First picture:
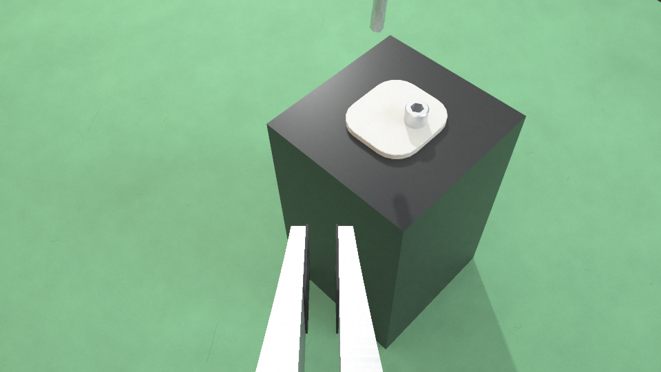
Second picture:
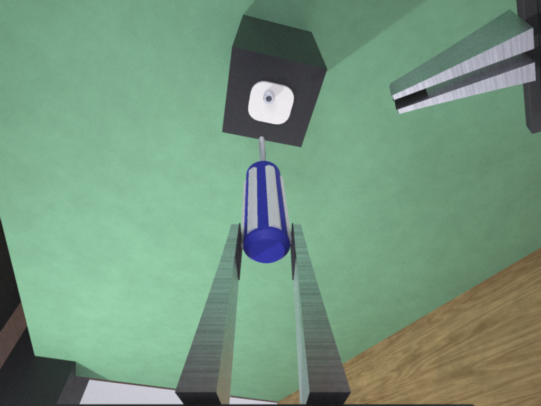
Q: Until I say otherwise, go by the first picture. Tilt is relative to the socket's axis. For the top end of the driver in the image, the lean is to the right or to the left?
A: right

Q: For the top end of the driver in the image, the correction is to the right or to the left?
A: left

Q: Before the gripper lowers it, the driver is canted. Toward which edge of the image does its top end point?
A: Right

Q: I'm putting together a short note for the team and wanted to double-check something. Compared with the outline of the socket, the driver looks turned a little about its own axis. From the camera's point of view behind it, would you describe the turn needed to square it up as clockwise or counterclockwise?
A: Clockwise

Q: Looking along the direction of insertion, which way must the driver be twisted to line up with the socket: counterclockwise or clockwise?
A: clockwise

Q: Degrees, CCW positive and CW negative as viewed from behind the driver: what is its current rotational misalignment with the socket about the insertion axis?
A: 12°

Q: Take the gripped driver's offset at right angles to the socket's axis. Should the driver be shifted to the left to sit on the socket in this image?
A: No

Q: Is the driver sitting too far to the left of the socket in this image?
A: Yes

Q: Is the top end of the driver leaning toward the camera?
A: Yes

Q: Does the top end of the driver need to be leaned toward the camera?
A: No

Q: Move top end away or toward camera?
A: away

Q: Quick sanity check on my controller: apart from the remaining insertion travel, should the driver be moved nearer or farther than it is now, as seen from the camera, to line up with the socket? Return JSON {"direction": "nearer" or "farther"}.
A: {"direction": "nearer"}

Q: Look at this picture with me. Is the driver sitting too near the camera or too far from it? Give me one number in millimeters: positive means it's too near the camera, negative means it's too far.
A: -15.0 mm
